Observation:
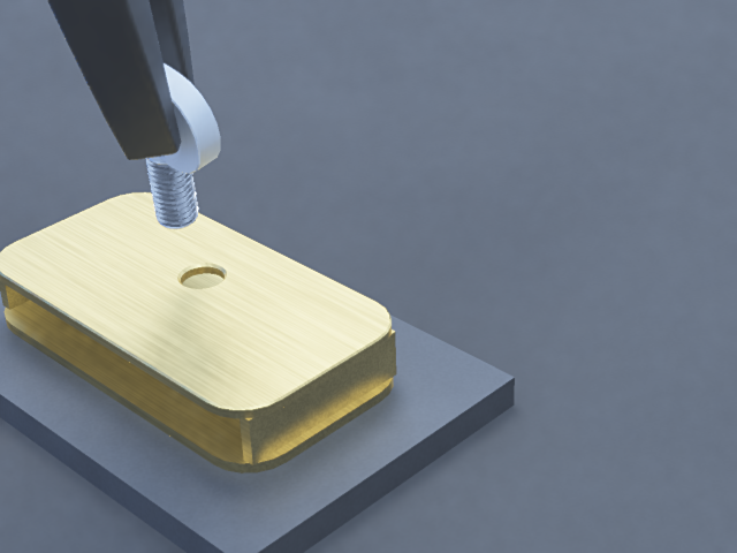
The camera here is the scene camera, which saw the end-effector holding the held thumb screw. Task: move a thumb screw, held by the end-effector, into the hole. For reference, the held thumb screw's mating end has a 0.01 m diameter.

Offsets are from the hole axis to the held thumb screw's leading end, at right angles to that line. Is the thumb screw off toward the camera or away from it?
toward
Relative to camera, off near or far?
Near
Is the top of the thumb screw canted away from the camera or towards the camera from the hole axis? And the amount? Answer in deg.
towards, 15°
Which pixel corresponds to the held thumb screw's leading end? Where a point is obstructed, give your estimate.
(177, 215)
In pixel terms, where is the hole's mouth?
(202, 275)
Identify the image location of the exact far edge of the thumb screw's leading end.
(175, 201)
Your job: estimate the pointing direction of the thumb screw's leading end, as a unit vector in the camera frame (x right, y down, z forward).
[0.03, 0.68, 0.73]
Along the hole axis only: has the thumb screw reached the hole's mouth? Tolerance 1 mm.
no
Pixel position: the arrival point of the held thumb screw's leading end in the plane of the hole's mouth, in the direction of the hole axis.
(185, 281)
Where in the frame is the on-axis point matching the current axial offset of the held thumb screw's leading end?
(194, 210)
